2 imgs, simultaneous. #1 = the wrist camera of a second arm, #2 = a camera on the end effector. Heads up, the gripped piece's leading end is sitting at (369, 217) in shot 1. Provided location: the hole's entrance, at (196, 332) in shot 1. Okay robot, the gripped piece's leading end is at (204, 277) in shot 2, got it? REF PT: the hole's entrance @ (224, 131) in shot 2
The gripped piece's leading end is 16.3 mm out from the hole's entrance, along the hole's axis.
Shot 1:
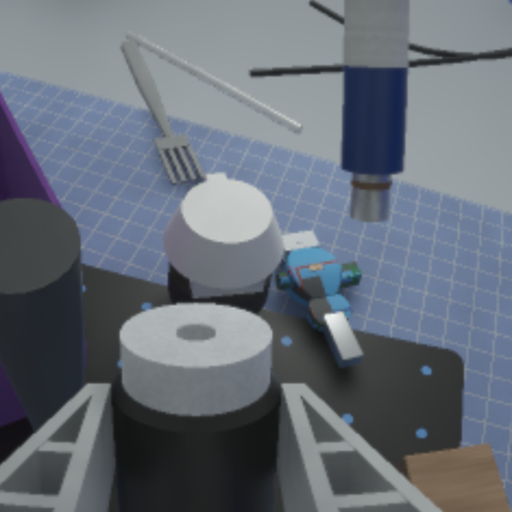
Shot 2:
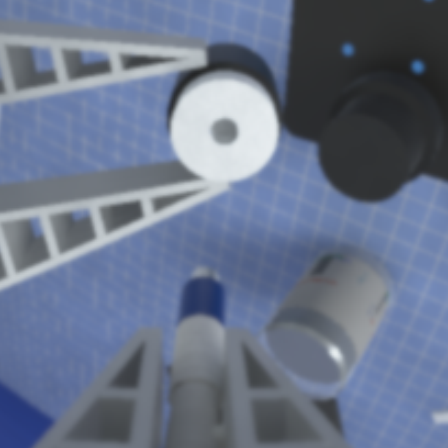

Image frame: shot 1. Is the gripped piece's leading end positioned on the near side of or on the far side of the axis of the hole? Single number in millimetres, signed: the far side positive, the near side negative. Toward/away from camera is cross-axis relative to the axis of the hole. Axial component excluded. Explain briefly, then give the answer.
Shot 1: tip at (369, 217), hole at (196, 332)
Shot 2: tip at (204, 277), hole at (224, 131)
Let g be the gap along the axis, d the offset away from shot 1's camera, and s the offset to the right in shot 1
s ≈ 19.8 mm
In shot 1 it looks 12.2 mm out along the axis: 0.91 g + 0.42 d - 0.05 s = 12.2
In shot 2 it looks -2.3 mm across the axis (right is positive): 1.0 d + 0.07 s = -2.3
Solving: g = 16.2 mm, d = -3.7 mm
So: -3.7
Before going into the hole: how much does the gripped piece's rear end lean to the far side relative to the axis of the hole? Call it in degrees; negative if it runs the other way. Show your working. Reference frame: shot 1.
If it were straight, the gripped piece would be seen about 75° from end-on
It's seen about 75° from end-on
Its rear end leans 75 - 75 = 0°
So: 0
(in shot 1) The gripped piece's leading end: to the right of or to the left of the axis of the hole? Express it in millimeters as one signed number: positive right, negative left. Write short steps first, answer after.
Tip at (369, 217), hole at (196, 332)
Gap along the axis ≈ 16.3 mm
Pushed straight in, it lands at (359, 350)
Its miss has a component of 164.4 px right
Scale that way ≈ 8.31 px/mm
Offset = 164.4 / 8.31 = 19.8 mm
So: 19.8
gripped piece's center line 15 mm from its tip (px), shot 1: (375, 80)
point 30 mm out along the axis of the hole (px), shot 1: (196, 87)
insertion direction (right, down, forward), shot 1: [0.00, 0.98, 0.18]
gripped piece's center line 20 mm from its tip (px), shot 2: (199, 349)
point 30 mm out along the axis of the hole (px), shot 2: (221, 200)
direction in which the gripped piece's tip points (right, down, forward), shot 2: [0.04, -0.26, 0.96]
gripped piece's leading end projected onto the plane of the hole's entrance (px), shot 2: (208, 233)
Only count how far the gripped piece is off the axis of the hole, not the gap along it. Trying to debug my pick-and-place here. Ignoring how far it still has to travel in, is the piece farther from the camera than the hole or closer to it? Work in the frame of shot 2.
Farther
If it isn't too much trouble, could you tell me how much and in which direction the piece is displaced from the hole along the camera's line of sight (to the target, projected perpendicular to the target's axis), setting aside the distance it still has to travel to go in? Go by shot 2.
20.1 mm away from the camera
